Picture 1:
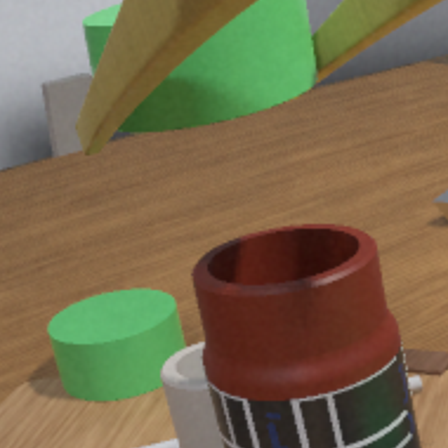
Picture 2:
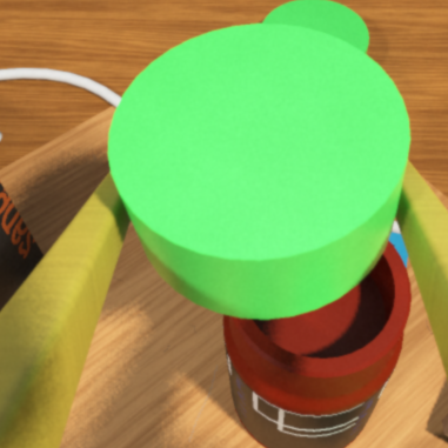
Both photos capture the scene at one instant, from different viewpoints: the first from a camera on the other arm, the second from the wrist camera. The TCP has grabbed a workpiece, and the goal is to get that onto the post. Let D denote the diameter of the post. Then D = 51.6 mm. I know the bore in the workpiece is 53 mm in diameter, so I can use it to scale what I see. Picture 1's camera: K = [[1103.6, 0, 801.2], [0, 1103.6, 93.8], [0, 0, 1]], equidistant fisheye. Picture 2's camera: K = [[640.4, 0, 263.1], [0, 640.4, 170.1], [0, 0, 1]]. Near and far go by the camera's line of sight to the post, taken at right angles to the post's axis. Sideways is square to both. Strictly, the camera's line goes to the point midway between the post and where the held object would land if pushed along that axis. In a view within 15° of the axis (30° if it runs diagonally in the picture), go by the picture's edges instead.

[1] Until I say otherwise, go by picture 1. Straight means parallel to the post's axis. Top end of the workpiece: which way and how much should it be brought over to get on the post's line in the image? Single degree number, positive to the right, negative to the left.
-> 3°
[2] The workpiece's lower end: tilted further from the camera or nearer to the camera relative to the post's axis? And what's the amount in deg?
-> Further, 1°
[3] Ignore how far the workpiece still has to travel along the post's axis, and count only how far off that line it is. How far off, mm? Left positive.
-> 13 mm
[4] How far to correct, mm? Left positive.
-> -13 mm
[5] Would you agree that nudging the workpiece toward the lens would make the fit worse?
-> Yes
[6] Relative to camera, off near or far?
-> Near
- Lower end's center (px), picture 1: (209, 98)
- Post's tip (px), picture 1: (283, 254)
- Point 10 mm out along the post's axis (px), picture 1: (277, 219)
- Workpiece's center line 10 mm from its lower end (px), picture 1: (202, 58)
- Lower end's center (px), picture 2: (264, 197)
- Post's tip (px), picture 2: (318, 283)
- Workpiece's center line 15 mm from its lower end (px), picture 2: (260, 156)
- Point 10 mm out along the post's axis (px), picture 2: (321, 267)
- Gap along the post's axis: 46 mm
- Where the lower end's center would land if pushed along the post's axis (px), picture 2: (264, 287)
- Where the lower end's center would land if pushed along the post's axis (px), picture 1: (239, 273)
